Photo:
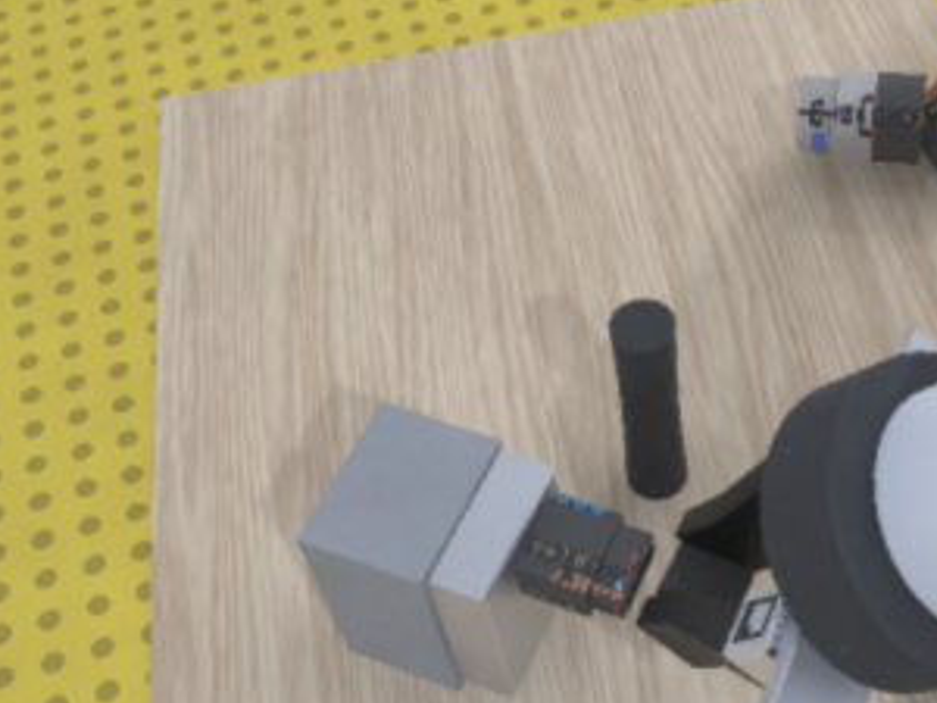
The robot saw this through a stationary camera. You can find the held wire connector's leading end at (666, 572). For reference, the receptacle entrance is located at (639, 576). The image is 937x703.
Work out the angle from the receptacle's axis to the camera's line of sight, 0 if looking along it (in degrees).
76
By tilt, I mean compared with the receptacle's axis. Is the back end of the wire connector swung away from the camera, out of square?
Yes
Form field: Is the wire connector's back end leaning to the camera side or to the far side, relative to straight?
The back end leans 6° to the far side.
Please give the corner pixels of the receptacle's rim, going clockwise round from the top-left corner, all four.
(651, 543), (652, 555), (627, 610), (625, 599)
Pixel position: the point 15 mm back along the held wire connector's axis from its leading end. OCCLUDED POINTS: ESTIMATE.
(717, 591)
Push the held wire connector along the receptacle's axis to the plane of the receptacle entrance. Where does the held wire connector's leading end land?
(637, 562)
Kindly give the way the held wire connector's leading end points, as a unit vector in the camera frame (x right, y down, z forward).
[-0.92, -0.33, 0.20]
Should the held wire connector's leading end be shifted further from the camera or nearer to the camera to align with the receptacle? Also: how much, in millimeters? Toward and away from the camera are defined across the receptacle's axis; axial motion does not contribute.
Hard to tell from this view: somewhere between 3.0 mm nearer and 13.0 mm further. I'd look again from closer, or from another side.
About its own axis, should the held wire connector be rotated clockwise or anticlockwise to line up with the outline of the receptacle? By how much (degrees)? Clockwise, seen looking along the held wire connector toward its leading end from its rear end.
16° anticlockwise
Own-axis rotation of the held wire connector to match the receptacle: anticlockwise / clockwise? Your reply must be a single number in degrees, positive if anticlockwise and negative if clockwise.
16
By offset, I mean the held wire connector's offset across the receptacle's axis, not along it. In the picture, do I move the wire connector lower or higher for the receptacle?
Move it lower in the picture.
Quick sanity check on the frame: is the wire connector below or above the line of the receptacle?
Above
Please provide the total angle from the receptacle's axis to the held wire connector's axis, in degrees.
6
